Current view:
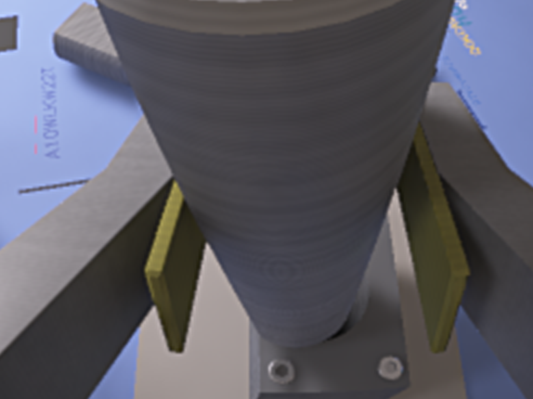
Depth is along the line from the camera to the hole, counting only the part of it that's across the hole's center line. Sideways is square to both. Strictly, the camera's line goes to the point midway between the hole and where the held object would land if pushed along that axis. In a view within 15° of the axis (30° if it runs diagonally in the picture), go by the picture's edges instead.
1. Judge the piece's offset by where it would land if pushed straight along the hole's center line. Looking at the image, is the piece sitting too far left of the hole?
Yes
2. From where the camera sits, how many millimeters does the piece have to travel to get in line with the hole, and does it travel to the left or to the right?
3.7 mm, to the right
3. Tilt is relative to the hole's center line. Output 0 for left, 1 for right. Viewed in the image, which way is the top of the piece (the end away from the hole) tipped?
0
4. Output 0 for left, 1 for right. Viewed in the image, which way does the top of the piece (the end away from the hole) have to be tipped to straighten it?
1
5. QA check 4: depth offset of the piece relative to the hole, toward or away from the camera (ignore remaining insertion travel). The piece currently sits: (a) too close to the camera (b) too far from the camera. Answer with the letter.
a
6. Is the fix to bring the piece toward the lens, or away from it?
Away from the lens, 4.5 mm.
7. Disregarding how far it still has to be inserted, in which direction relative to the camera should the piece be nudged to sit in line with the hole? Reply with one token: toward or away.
away
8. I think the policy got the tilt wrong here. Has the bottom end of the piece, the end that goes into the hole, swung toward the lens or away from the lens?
away
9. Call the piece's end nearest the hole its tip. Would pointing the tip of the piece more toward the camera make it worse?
No
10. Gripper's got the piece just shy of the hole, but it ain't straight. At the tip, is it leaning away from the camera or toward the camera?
Away
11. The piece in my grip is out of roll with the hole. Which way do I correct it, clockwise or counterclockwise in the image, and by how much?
Counterclockwise, by 1.9°.
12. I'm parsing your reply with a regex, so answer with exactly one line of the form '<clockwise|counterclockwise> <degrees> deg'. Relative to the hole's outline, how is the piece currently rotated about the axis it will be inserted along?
clockwise 1.9 deg
